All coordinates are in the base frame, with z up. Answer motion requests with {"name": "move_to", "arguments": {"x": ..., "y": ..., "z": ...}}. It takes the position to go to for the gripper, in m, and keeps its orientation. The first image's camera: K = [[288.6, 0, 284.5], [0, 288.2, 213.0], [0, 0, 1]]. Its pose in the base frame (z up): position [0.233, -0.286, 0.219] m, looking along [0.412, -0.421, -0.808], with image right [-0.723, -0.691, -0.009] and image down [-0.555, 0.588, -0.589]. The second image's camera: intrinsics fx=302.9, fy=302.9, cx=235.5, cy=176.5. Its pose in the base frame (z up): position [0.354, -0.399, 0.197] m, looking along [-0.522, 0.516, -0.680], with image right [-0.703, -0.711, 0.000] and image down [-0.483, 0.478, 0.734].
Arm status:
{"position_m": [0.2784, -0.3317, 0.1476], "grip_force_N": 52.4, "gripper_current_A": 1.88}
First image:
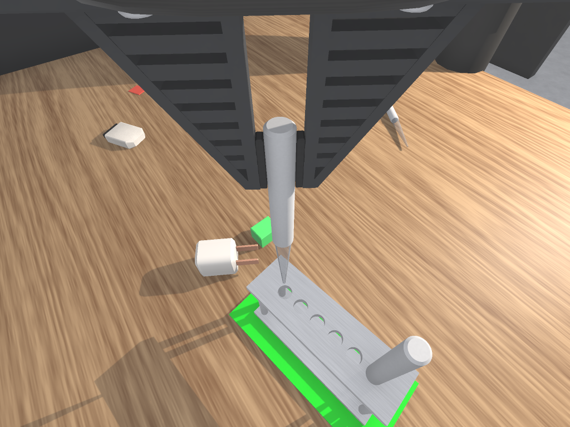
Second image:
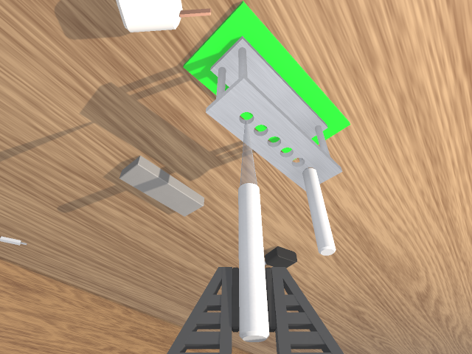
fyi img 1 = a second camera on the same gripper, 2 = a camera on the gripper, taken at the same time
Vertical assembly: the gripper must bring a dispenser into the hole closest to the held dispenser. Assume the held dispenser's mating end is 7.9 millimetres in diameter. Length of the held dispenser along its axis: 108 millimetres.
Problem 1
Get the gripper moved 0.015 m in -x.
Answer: {"name": "move_to", "arguments": {"x": 0.2634, "y": -0.3317, "z": 0.1476}}

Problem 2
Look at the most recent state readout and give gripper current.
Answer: 1.88 A

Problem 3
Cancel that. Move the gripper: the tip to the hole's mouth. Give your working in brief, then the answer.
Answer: Now at [0.2784, -0.3317, 0.1476]
Move by [-0.0024, 0.0018, -0.0074]
x: 0.2784 - 0.0024 = 0.2760
y: -0.3317 + 0.0018 = -0.3299
z: 0.1476 - 0.0074 = 0.1402
Final answer: {"name": "move_to", "arguments": {"x": 0.2760, "y": -0.3299, "z": 0.1402}}
